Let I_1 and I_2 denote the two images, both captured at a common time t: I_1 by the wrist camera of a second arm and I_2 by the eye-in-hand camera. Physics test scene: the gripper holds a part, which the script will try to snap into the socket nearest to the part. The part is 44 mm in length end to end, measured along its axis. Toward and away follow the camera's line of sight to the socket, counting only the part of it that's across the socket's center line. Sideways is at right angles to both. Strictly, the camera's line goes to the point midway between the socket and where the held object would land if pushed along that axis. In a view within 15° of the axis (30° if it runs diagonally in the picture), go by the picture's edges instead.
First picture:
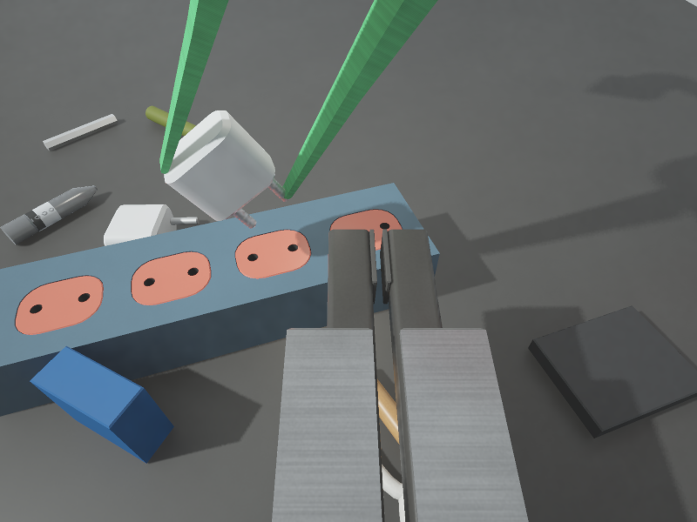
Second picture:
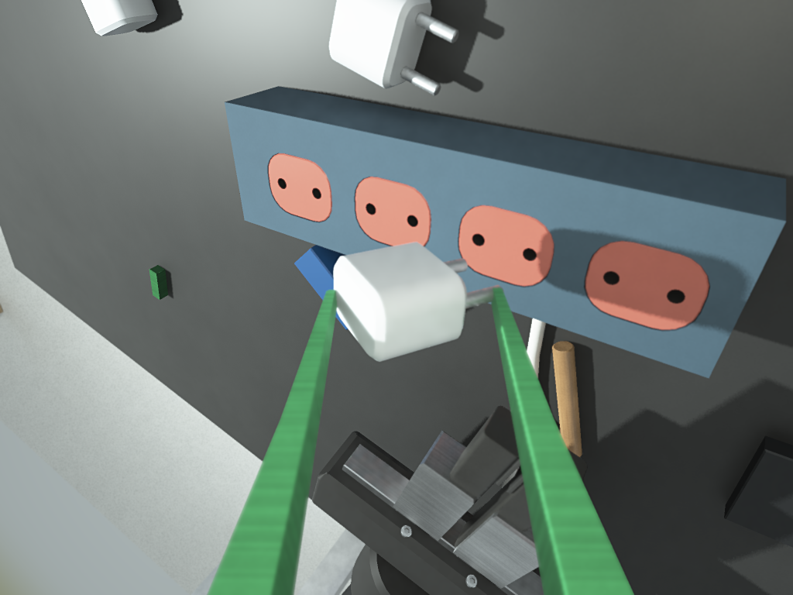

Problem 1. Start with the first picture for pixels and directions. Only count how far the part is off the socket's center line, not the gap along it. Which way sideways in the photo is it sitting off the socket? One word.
right

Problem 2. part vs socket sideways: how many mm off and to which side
2.1 mm, right

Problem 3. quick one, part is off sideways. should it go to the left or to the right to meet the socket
to the left

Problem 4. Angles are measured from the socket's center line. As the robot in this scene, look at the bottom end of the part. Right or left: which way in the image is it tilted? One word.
right

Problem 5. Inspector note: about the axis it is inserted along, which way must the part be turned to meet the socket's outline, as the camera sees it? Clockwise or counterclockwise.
clockwise

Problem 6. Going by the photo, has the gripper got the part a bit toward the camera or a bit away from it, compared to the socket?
A bit away from the camera, 1.2 mm.
